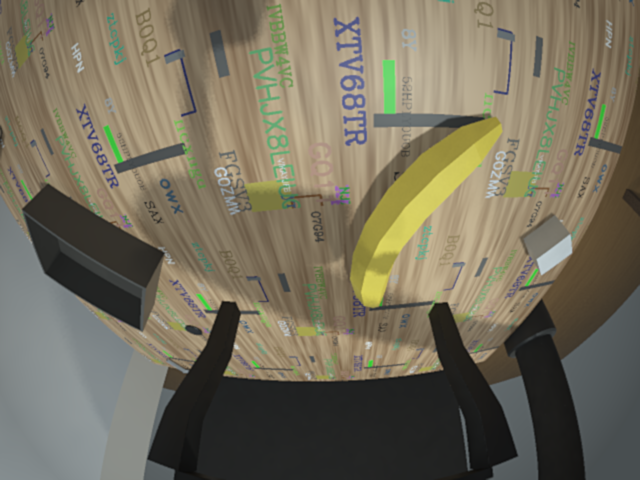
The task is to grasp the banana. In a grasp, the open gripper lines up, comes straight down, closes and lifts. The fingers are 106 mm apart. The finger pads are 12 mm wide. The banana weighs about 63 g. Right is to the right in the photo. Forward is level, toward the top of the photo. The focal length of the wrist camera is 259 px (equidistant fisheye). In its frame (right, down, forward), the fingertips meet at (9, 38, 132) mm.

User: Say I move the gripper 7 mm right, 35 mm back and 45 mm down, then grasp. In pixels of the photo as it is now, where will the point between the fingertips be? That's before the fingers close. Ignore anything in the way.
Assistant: (342, 284)

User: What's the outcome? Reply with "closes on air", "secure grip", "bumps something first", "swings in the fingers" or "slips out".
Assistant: secure grip

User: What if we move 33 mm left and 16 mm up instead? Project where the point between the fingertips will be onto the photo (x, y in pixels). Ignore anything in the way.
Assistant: (270, 336)

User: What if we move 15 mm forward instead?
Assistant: (338, 295)

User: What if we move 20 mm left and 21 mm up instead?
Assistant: (295, 347)

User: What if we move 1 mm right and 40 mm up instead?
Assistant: (338, 386)

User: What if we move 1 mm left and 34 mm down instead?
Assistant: (333, 264)

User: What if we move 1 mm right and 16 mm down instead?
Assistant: (338, 287)
